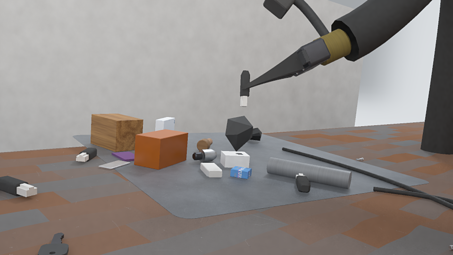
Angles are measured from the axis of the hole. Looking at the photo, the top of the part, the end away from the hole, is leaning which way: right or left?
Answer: left
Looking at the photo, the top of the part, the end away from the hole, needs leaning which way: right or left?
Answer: right
